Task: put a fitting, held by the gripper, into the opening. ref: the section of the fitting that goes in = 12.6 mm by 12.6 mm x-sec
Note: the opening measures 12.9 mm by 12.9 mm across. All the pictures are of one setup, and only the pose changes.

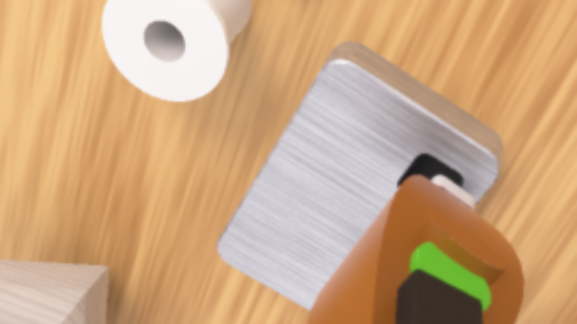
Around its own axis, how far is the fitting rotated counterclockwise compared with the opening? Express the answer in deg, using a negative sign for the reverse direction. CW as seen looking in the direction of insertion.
-2
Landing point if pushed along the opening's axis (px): [445, 197]

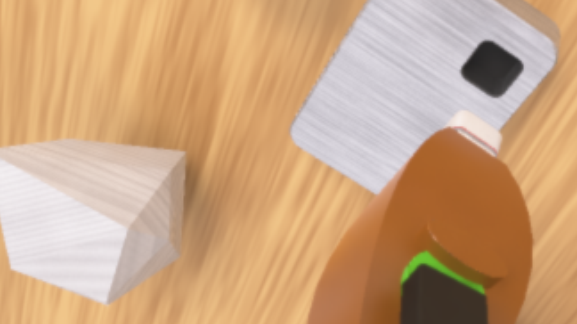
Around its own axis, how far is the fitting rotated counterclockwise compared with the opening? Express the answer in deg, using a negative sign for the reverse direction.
-1
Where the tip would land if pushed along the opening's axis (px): [488, 63]

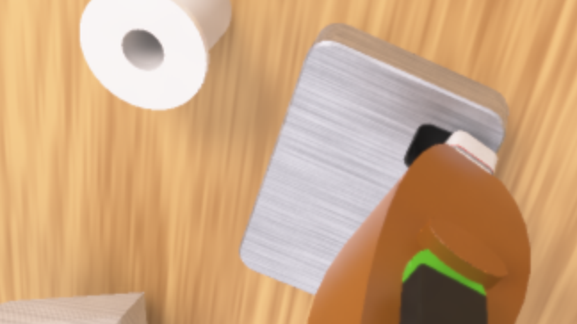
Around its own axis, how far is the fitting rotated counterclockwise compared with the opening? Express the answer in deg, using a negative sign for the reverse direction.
-11
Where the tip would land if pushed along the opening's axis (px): [466, 154]

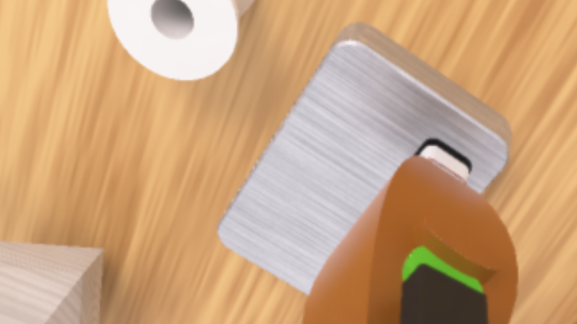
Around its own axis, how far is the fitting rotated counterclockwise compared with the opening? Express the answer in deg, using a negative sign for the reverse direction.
0
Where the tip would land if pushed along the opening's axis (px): [437, 168]

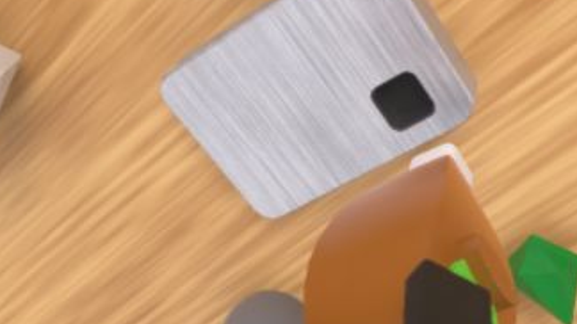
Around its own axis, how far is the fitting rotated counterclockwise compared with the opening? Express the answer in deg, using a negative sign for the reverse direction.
-3
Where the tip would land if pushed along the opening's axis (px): [450, 136]
